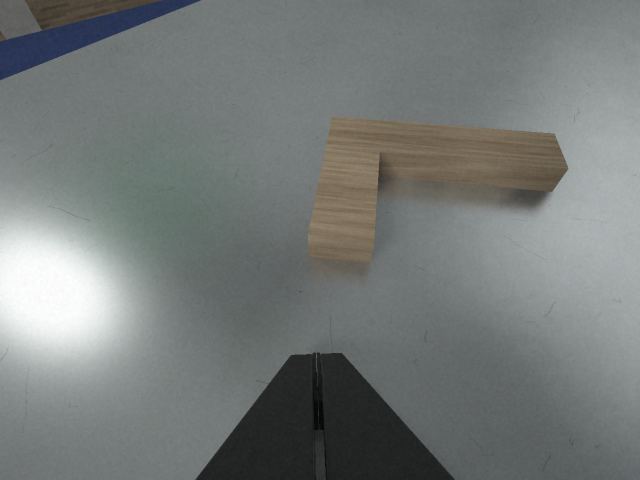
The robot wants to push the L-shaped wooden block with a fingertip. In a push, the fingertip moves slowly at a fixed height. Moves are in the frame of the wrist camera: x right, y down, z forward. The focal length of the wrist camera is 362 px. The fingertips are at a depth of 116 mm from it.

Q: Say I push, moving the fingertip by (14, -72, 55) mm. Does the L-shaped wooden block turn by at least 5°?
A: Yes

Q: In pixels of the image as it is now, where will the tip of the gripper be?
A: (346, 171)

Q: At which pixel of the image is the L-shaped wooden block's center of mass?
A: (410, 167)
